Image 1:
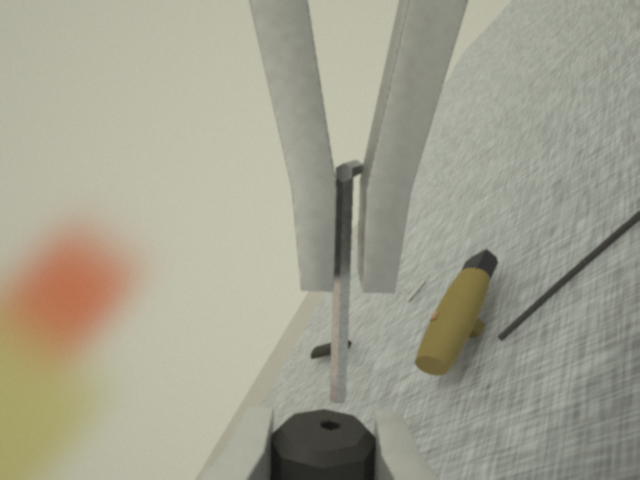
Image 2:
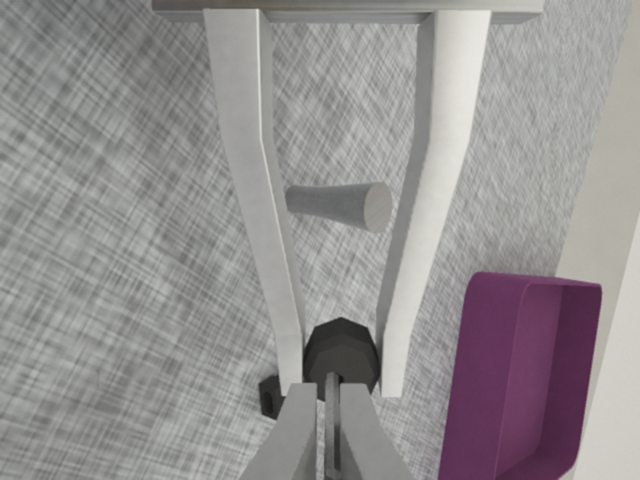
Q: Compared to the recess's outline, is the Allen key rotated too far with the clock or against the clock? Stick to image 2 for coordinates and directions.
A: with
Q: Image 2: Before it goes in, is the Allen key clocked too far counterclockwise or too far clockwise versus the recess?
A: clockwise
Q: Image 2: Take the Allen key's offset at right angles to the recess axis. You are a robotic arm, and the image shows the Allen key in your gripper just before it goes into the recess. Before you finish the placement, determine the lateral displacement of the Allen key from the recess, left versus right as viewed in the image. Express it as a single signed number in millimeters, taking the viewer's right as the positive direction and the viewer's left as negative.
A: -1 mm
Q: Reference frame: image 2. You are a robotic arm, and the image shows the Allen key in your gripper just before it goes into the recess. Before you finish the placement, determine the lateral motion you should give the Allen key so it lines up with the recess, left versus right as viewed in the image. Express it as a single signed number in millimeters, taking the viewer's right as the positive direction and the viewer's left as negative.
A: +1 mm
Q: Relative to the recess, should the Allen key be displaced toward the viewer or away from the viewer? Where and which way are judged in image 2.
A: Away from the viewer
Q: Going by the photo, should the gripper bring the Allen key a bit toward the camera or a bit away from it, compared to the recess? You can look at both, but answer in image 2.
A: A bit away from the camera, 5 mm.
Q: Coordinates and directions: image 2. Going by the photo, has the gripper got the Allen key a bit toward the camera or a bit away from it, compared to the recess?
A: A bit toward the camera, 5 mm.
